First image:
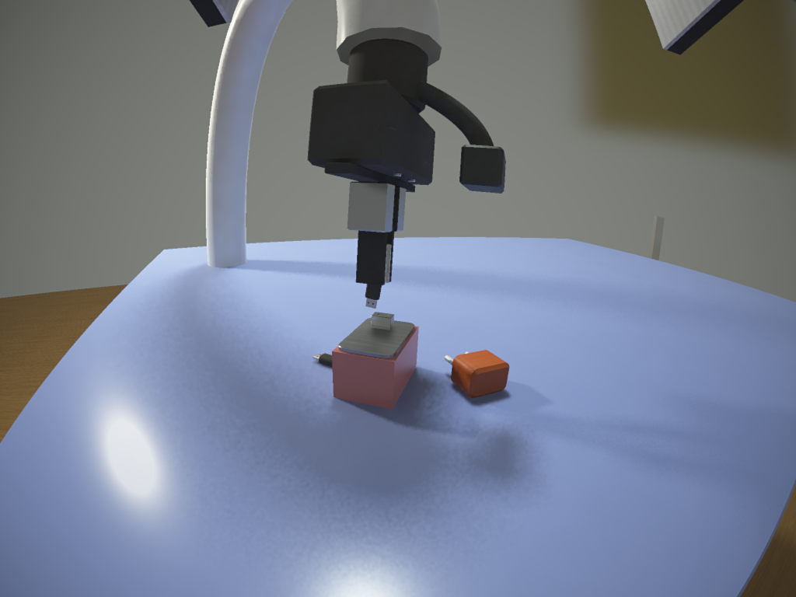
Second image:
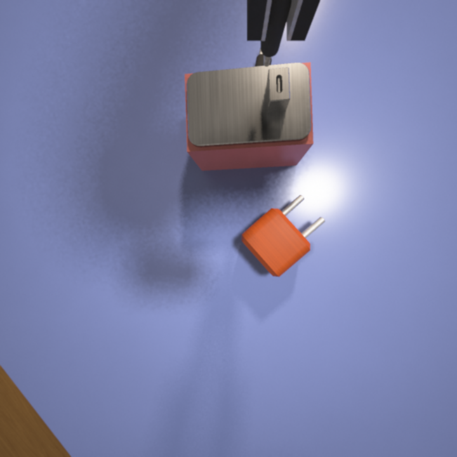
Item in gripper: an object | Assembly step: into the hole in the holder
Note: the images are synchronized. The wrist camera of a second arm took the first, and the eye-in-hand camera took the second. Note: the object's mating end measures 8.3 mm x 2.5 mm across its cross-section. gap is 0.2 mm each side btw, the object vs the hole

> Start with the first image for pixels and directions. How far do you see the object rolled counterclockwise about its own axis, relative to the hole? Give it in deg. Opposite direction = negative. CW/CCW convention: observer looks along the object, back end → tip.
-2
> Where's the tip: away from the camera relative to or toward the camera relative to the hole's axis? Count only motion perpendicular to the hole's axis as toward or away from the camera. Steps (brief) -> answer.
The first image: tip at [370, 307], hole at [382, 314]
The second image: tip at [266, 56], hole at [279, 83]
Let g be the gap along the axis, d the offset away from the first image's camera, and s the offset to the right in the first image
s ≈ -9.0 mm
In the first image it looks 5.1 mm out along the axis: 0.95 g + 0.32 d + 0.01 s = 5.1
In the second image it looks -7.9 mm across the axis (right is positive): 0.84 d + 0.54 s = -7.9
Solving: g = 6.7 mm, d = -3.6 mm
Answer: Toward
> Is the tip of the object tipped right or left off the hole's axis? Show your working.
Tip at [370, 307]
10 mm back along its center line: [372, 294]
If it were straight, that would be at [370, 294]
The difference has a component of 1.8 px right
At about 1.39 px/mm, that's 1.8 / 1.39 = 1.3 mm
Its back end leans asin(1.3 / 10) = 7° that way, so its tip points left
Answer: Left
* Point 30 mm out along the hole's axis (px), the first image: [384, 275]
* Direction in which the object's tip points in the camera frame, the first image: [-0.17, 0.95, 0.25]
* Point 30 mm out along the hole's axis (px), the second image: [295, 12]
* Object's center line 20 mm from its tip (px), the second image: [276, 10]
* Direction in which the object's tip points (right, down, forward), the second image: [0.01, -0.11, 0.99]
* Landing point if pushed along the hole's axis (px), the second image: [265, 69]
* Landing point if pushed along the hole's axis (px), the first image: [370, 316]
